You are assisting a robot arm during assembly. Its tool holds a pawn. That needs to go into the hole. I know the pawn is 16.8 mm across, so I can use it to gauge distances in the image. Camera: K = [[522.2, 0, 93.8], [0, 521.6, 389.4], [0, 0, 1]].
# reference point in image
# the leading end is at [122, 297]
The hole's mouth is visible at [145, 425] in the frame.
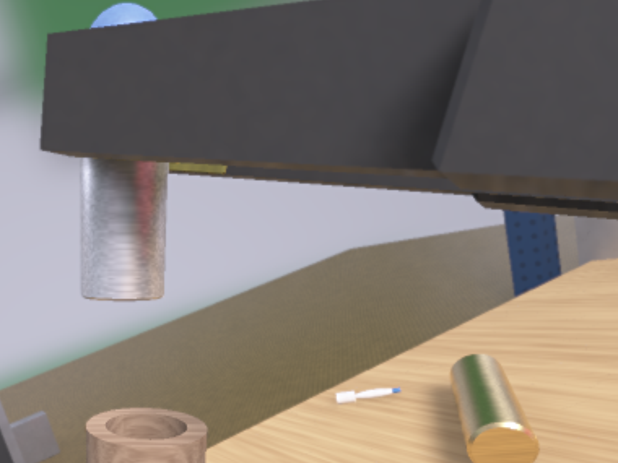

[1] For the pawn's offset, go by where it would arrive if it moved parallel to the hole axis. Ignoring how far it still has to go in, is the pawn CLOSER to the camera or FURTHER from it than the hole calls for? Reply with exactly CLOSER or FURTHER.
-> FURTHER
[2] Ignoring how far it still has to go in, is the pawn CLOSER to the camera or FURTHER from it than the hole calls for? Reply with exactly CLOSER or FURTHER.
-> FURTHER
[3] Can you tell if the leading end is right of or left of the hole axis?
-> left
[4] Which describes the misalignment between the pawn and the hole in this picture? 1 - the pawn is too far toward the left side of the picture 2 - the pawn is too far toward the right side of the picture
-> 1
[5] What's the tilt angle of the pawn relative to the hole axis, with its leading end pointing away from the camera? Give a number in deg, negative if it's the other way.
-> 0.0
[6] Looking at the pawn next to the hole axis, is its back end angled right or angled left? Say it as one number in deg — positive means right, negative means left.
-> 0.0
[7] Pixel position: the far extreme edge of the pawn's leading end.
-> [123, 294]
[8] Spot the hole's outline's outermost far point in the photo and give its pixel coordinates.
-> [145, 413]
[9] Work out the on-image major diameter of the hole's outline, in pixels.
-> 82 px
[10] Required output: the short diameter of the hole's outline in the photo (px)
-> 27 px
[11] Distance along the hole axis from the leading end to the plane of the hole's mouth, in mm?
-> 26.1 mm
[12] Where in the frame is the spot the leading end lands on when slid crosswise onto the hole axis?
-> [149, 299]
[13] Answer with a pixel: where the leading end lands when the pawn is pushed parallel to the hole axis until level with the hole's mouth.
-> [120, 419]
